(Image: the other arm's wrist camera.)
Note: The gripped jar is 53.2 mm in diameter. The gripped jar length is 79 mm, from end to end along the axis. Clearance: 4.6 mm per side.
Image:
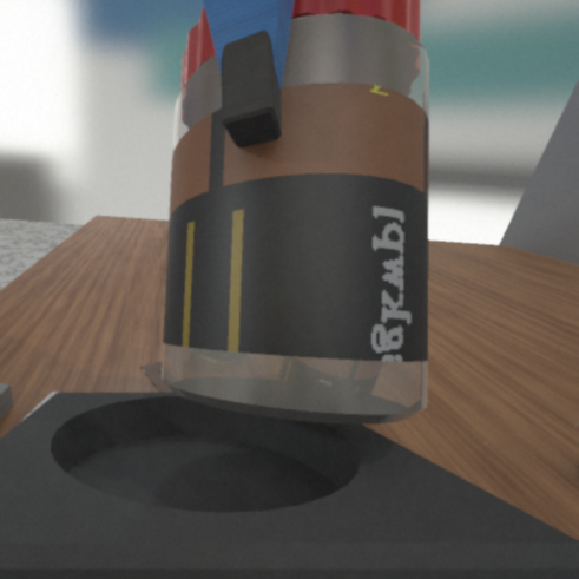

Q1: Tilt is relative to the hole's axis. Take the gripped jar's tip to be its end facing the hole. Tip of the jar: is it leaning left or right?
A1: Left.
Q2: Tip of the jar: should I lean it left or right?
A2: Right.
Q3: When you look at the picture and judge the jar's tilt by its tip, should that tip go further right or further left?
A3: The tip should go further right.
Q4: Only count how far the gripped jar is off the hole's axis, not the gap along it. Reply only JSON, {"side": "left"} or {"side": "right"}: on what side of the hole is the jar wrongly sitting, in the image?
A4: {"side": "right"}
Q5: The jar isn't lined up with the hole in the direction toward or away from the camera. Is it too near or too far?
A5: Too far
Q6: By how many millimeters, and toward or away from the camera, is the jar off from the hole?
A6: 6 mm away from the camera.
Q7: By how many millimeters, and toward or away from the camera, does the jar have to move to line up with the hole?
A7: 6 mm toward the camera.
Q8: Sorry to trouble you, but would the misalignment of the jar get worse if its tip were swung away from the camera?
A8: No
